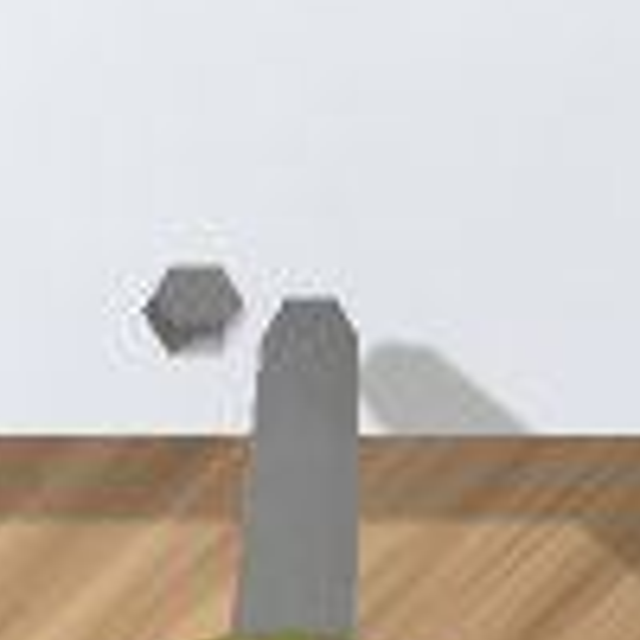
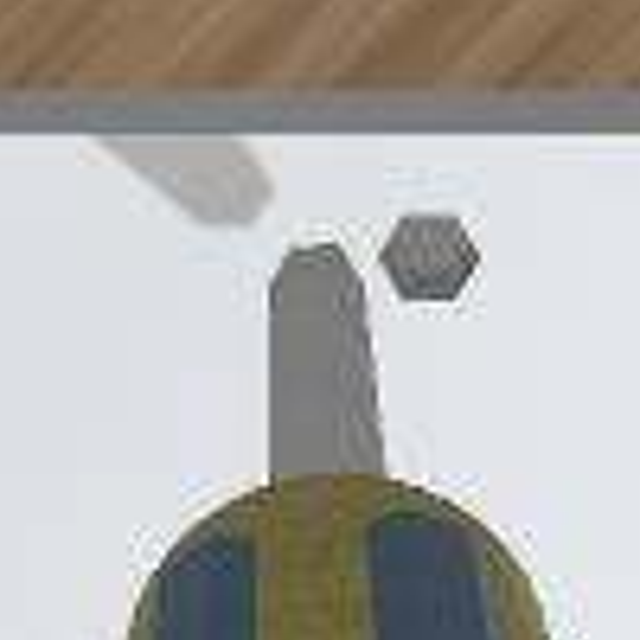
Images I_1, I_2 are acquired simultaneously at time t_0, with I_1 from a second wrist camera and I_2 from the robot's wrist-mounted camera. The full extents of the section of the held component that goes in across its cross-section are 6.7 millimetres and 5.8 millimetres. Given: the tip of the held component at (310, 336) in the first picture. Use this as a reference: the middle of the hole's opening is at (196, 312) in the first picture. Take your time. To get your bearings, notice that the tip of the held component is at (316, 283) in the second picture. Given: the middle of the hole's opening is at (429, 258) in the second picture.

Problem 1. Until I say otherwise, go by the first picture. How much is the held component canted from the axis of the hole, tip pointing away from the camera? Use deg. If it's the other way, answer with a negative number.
-1
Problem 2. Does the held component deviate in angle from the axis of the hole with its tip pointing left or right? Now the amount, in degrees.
right, 2°
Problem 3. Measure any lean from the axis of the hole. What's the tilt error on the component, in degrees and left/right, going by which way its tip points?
2° right
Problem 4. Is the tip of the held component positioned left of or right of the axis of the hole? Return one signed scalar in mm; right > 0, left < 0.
7.9
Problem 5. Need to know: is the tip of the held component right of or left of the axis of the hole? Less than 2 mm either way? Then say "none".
right
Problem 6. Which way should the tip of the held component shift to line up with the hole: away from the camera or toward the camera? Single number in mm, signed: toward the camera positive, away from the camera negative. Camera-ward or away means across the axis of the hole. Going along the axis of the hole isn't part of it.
-0.1
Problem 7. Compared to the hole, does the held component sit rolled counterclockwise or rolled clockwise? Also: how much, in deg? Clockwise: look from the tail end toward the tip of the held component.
0°
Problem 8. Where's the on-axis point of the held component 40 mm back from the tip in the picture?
(296, 565)
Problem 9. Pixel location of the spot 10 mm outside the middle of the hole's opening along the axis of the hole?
(193, 355)
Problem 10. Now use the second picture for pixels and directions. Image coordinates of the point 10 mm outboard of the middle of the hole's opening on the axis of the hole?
(431, 298)
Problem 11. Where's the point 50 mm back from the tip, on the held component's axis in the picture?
(329, 524)
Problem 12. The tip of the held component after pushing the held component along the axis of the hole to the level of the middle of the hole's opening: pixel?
(318, 259)
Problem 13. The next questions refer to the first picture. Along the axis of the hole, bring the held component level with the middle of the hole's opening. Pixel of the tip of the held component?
(309, 310)
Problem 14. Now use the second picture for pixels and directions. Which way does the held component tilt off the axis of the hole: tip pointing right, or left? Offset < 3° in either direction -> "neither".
neither
